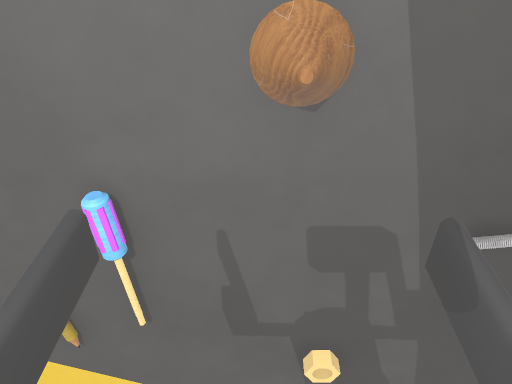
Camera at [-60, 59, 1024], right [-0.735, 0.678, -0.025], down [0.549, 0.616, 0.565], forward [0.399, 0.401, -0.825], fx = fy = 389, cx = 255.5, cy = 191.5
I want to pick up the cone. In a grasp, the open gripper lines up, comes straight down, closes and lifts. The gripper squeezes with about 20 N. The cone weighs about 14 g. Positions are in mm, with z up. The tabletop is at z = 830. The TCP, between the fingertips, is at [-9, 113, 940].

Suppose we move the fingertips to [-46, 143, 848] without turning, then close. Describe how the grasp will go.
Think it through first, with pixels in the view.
Open fingertips: [262, 106] and [466, 109]
Their height above the table: 18 mm
Way in: clear.
The fingers overlap it by 6 mm from their tips.
They only catch its edge, so the first finger pushes it aside.
Answer: A finger catches its edge, and pushes it aside.

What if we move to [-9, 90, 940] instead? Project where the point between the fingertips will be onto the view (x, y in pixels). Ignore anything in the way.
[201, 190]

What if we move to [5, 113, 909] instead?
[233, 203]

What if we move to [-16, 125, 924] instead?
[302, 217]

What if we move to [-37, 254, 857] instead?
[463, 258]

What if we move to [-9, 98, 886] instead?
[236, 122]

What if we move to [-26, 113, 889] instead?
[296, 127]

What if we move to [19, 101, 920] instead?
[177, 220]

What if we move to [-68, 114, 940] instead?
[457, 111]
